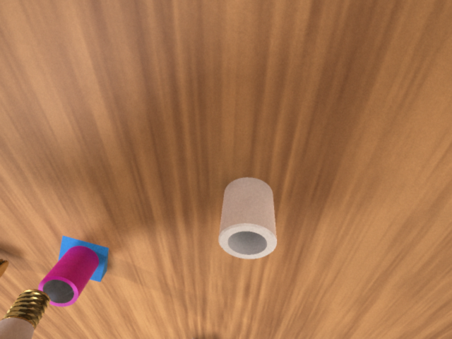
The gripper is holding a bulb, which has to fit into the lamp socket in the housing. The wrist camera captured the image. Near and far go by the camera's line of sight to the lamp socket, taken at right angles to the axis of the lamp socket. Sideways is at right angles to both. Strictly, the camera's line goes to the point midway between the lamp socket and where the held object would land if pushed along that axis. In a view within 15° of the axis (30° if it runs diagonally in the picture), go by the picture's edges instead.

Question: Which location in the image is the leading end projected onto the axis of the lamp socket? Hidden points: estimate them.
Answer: [51, 301]
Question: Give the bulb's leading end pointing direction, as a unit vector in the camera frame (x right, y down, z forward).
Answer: [-0.05, -0.45, 0.89]
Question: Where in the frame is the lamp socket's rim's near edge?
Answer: [65, 282]
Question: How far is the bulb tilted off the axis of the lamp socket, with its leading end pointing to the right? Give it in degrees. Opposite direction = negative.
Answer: -7
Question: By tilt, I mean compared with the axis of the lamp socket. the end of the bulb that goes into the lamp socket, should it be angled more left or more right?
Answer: right
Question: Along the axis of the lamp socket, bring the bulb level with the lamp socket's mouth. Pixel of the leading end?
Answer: [44, 287]
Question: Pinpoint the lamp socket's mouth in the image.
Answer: [58, 291]
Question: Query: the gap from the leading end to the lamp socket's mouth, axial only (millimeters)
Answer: 5
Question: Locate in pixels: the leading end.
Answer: [35, 297]
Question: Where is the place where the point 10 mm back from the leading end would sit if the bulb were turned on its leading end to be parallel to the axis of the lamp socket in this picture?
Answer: [17, 319]
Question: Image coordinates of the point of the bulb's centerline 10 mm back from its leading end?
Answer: [20, 322]
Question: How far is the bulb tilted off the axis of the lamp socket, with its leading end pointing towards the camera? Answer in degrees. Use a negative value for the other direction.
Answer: 5
